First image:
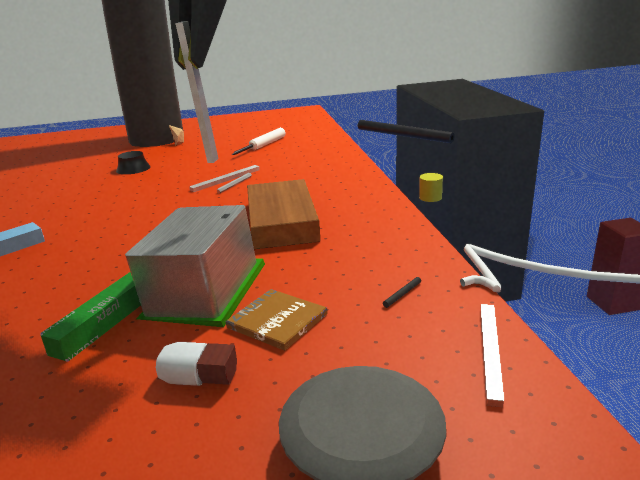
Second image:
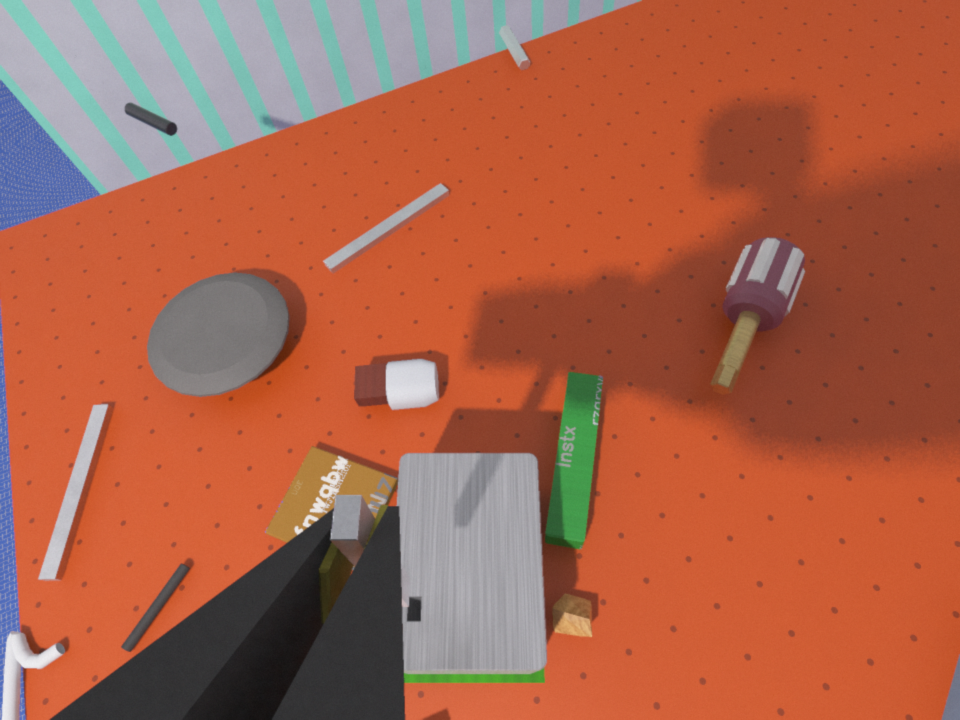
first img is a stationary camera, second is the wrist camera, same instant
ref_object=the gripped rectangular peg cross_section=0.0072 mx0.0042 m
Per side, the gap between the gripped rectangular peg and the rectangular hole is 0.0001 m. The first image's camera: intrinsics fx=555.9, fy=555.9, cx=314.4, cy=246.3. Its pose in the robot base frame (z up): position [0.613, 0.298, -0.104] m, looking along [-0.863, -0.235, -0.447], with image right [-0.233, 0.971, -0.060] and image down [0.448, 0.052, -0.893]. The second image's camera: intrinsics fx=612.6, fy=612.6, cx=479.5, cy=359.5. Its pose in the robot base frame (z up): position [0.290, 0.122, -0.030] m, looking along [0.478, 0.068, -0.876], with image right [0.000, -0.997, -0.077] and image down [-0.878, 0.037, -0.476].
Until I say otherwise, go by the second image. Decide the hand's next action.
It's lined up and straight, so slide it straight in.
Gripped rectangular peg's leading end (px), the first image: (213, 161)
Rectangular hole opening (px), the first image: (225, 215)
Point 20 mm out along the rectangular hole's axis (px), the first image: (218, 186)
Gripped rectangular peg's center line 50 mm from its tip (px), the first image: (194, 76)
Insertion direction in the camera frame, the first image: [0.13, 0.89, 0.43]
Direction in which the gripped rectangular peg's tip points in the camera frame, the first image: [0.14, 0.89, 0.43]
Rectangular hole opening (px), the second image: (414, 608)
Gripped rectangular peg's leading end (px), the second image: (401, 592)
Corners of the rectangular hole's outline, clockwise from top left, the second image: (408, 596), (421, 596), (420, 621), (406, 621)
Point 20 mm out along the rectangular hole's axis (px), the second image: (407, 600)
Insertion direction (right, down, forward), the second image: [0.00, 0.48, 0.88]
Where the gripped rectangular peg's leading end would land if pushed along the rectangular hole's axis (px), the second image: (414, 608)
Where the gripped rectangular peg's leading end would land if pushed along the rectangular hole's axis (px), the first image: (225, 215)
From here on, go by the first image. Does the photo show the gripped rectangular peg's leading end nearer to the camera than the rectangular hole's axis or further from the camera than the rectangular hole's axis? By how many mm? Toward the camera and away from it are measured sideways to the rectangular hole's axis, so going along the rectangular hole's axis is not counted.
0.0 mm
